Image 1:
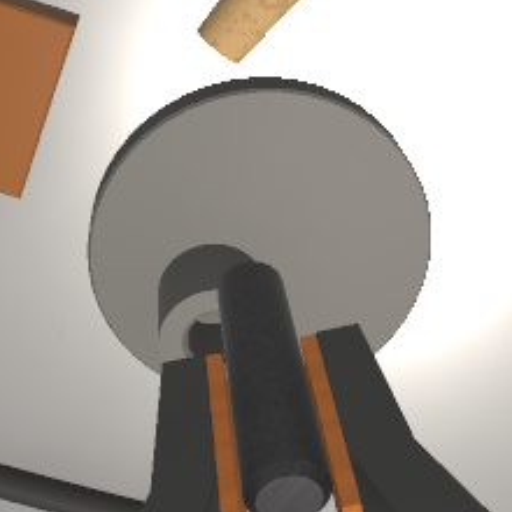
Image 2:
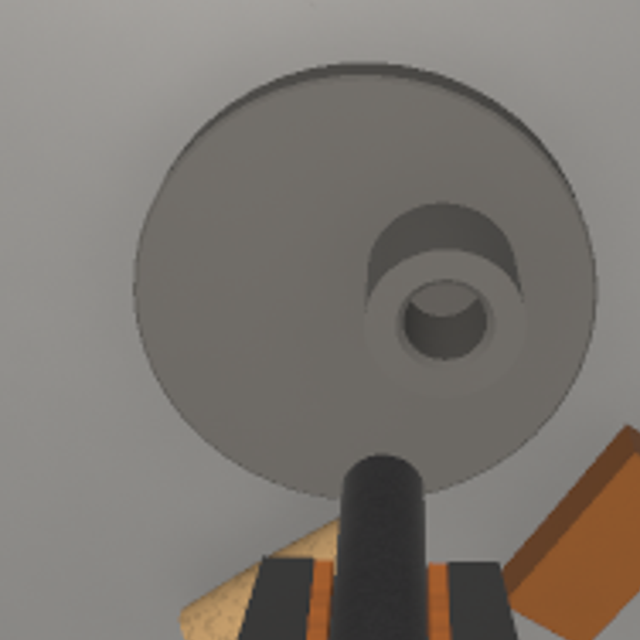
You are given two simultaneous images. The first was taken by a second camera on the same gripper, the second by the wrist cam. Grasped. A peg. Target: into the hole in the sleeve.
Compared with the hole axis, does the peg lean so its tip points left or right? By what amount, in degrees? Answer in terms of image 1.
0°
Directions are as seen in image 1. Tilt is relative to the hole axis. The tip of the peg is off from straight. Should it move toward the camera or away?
away
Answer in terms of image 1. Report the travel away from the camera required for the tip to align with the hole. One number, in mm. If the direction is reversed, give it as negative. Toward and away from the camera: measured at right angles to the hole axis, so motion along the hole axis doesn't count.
19.8
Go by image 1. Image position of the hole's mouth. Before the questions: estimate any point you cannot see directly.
(218, 341)
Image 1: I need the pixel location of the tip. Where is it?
(249, 286)
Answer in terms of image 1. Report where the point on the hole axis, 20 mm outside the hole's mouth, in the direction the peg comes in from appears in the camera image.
(224, 399)
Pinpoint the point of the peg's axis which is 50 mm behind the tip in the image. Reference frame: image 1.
(285, 478)
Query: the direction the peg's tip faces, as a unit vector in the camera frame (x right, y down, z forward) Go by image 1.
[0.00, -0.45, 0.89]
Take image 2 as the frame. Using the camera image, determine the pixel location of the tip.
(383, 486)
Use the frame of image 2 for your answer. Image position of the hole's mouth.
(445, 325)
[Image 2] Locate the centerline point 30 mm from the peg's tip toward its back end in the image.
(379, 601)
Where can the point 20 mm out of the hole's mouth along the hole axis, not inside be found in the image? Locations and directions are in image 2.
(449, 387)
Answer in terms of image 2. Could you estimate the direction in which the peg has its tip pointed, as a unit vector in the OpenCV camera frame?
[0.02, -0.46, 0.89]
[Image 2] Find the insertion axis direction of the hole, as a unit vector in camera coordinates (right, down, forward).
[0.02, -0.50, 0.87]
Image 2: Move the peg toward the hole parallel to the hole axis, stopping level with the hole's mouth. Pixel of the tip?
(384, 437)
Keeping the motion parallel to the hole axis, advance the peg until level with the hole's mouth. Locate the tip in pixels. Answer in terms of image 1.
(242, 250)
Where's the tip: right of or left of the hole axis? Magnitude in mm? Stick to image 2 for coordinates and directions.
Left, 9.5 mm
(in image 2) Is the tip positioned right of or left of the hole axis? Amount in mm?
Left, 9.5 mm
